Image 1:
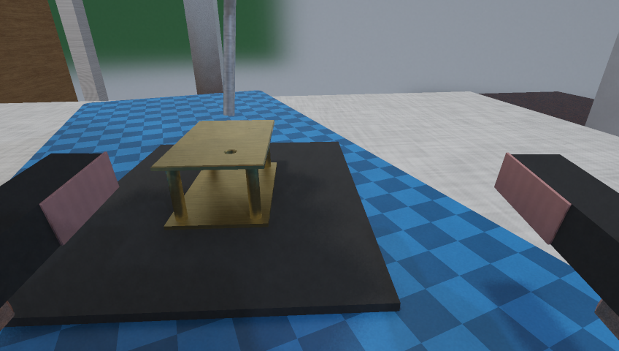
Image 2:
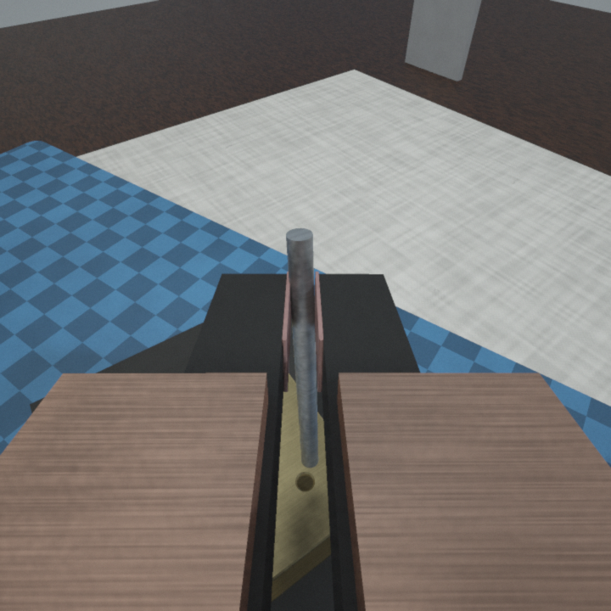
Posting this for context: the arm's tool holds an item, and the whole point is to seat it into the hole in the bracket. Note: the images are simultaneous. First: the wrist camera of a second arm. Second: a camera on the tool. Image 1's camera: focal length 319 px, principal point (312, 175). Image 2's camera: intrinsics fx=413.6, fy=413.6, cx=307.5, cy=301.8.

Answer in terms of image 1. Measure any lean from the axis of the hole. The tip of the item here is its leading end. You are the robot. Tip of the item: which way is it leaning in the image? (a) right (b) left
b
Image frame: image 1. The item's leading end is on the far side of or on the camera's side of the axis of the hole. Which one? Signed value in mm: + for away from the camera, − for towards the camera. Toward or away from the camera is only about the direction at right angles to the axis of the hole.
-1.0
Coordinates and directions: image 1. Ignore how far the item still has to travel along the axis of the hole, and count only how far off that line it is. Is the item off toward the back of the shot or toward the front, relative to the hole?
Toward the front
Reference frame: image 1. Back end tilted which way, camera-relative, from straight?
Away from the camera.
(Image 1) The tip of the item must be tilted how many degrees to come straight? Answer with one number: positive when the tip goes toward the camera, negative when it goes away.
-8.3°
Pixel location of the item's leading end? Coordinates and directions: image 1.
(228, 115)
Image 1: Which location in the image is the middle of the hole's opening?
(230, 151)
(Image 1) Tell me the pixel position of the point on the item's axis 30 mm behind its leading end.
(229, 32)
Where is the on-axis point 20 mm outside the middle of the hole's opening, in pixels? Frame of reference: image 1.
(224, 103)
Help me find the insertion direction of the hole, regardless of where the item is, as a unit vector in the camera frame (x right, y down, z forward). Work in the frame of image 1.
[0.00, 0.91, 0.41]
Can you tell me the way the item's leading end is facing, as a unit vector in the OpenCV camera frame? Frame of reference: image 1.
[-0.07, 0.96, 0.25]
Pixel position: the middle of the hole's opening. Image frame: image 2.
(305, 481)
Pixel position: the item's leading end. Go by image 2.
(309, 460)
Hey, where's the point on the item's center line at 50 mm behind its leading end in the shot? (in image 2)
(302, 302)
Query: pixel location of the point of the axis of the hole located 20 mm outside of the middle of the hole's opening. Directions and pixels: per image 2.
(304, 453)
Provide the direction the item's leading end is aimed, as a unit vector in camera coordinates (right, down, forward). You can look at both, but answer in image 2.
[0.03, 0.79, 0.61]
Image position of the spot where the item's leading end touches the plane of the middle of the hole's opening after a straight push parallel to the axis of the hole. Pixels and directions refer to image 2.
(310, 481)
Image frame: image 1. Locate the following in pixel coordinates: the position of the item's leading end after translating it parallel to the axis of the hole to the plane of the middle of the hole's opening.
(233, 152)
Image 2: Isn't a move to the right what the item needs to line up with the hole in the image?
No
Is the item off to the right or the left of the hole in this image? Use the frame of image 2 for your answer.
The right
